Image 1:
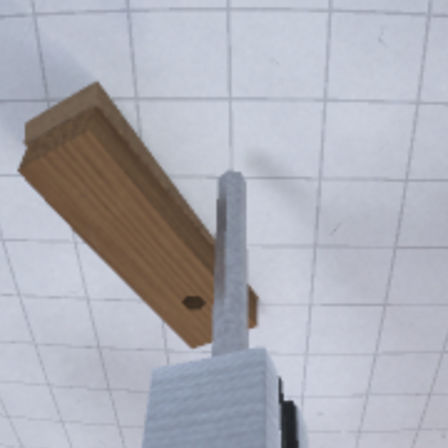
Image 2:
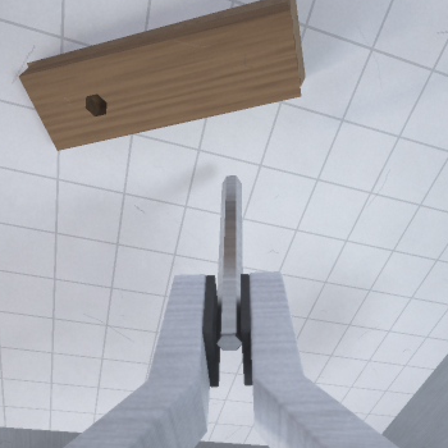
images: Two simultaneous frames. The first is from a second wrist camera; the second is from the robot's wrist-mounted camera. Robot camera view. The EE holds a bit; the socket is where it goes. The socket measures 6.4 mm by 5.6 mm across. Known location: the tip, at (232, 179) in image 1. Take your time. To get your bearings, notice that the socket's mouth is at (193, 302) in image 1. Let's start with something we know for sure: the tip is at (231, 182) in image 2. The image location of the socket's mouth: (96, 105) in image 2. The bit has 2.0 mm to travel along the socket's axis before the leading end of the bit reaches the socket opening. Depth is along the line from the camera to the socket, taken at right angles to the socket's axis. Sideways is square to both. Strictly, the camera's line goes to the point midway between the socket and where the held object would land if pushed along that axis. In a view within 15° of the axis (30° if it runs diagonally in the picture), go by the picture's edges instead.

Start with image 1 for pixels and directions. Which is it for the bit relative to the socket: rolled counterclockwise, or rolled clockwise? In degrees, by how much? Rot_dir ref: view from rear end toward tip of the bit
10 degrees clockwise

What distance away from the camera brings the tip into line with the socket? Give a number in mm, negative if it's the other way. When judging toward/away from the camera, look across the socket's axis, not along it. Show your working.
Image 1: tip at (232, 179), socket at (193, 302)
Image 2: tip at (231, 182), socket at (96, 105)
Let g be the gap along the axis, d the offset away from image 1's camera, and s the offset to the right in image 1
s ≈ 7.6 mm
In image 1 it looks -26.3 mm out along the axis: 0.76 g + 0.65 d - 0.02 s = -26.3
In image 2 it looks 42.6 mm across the axis (right is positive): -0.95 d + 0.31 s = 42.6
Solving: g = 1.8 mm, d = -42.4 mm
Answer: 42.4
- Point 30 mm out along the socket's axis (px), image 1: (188, 401)
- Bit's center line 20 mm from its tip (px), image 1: (231, 245)
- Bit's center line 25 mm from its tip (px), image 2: (231, 228)
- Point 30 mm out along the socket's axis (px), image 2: (68, 154)
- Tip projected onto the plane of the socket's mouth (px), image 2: (231, 179)
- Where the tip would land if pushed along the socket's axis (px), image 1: (232, 173)
